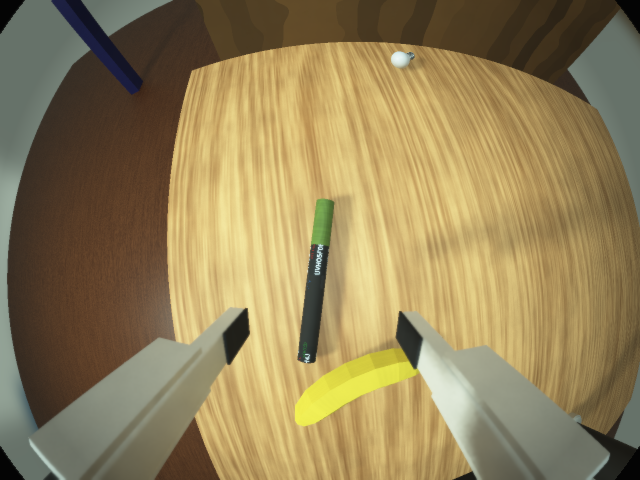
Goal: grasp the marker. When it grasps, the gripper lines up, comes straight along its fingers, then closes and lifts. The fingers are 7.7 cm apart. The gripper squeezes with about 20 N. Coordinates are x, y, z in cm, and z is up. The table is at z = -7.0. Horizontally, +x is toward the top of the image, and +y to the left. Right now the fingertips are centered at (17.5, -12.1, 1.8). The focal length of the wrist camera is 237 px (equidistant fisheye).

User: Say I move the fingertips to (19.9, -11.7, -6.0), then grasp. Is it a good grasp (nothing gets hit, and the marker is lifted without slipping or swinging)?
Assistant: Yes.

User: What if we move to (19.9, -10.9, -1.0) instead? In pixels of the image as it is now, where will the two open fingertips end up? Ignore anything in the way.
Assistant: (244, 276) and (363, 279)

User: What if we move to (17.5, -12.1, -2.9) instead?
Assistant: (269, 310) and (377, 313)

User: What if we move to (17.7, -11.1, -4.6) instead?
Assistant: (261, 305) and (359, 308)

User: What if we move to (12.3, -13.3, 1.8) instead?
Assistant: (274, 409) and (411, 407)
